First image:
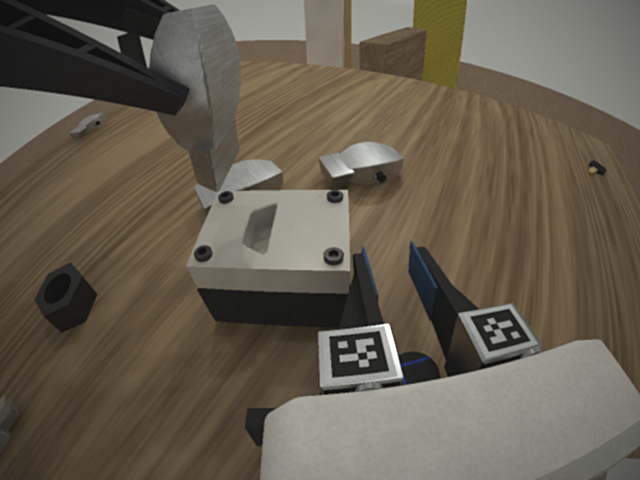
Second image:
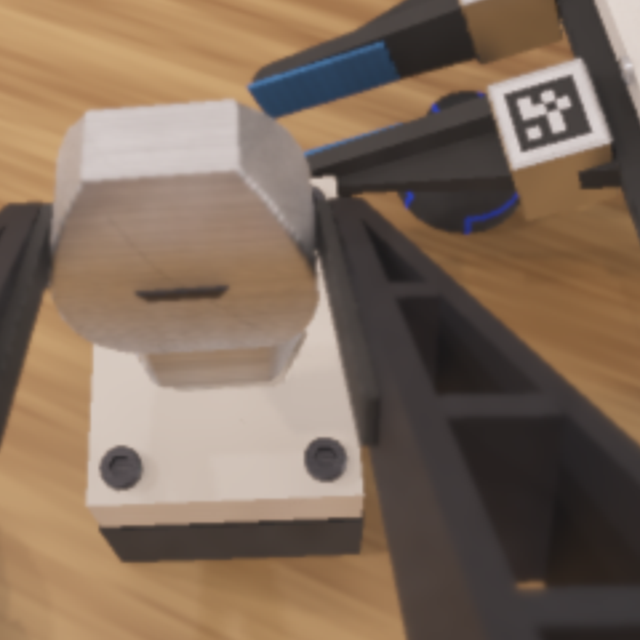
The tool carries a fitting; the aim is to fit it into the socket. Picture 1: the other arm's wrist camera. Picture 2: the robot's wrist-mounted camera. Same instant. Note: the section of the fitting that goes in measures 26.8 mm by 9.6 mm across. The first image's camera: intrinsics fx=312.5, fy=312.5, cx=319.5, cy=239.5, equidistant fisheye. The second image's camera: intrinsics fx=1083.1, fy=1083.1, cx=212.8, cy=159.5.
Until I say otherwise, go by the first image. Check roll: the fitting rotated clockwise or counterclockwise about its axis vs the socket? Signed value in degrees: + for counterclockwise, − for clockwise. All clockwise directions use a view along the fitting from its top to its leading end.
0
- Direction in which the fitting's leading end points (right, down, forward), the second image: [0.11, 0.56, 0.82]
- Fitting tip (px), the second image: (215, 355)
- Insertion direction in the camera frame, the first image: [0.03, 0.70, 0.72]
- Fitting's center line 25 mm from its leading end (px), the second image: (194, 271)
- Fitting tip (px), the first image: (217, 169)
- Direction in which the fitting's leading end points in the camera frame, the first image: [0.00, 0.71, 0.70]
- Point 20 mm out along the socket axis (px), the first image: (249, 183)
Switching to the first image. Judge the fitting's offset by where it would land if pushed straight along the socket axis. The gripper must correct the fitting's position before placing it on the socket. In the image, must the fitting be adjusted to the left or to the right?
To the right
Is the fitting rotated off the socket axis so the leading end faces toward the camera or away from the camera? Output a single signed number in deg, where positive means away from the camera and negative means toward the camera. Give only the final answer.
0
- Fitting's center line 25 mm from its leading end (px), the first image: (203, 100)
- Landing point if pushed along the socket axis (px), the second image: (229, 417)
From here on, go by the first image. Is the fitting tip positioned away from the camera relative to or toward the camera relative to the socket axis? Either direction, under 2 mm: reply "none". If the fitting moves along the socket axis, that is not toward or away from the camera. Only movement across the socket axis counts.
Away
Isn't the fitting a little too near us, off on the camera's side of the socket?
No
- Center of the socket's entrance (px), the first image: (258, 226)
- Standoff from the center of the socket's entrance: 26 mm
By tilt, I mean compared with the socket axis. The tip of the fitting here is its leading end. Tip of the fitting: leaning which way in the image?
Left
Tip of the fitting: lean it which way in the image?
Right
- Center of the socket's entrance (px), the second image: (227, 357)
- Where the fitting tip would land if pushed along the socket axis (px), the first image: (233, 226)
